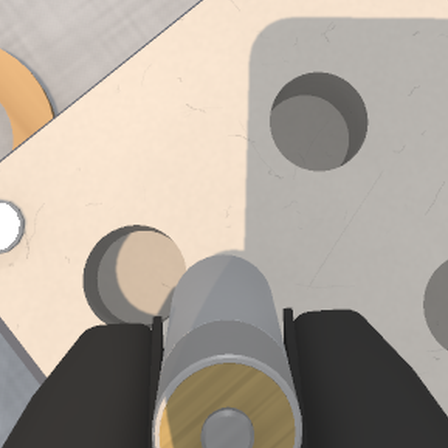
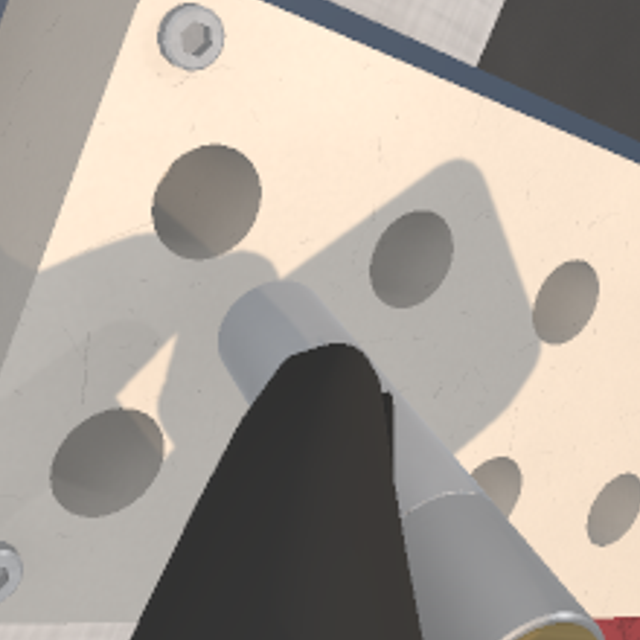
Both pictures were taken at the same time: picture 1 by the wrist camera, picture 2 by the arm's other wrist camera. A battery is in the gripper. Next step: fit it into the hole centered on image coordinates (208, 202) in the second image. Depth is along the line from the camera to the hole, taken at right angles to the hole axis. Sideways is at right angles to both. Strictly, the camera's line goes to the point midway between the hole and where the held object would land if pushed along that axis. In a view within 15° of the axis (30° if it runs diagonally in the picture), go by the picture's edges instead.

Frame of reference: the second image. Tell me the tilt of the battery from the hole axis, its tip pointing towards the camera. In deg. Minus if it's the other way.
-3.9
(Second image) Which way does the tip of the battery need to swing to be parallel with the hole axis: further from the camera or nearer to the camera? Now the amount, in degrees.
3.9 degrees nearer
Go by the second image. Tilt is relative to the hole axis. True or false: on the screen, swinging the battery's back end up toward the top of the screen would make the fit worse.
False
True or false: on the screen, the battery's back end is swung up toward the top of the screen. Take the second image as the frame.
False
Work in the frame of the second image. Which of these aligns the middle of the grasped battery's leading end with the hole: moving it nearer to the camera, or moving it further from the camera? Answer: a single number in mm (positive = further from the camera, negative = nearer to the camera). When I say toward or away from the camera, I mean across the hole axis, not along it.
-7.8
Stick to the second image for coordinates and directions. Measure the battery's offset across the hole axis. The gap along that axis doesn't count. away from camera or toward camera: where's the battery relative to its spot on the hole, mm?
away from camera, 7.8 mm
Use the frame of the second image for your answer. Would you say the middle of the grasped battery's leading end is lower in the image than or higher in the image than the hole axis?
lower
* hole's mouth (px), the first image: x=134, y=277
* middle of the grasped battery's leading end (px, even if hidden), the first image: x=222, y=305
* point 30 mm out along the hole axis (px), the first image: x=117, y=279
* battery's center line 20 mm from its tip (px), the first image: x=224, y=351
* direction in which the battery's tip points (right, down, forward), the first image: [-0.08, 0.10, 0.99]
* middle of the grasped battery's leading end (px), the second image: x=271, y=330
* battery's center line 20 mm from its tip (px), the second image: x=362, y=454
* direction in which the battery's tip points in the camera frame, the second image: [-0.43, -0.35, 0.83]
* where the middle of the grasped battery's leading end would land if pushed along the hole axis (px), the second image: x=225, y=294
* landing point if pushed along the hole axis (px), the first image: x=221, y=303
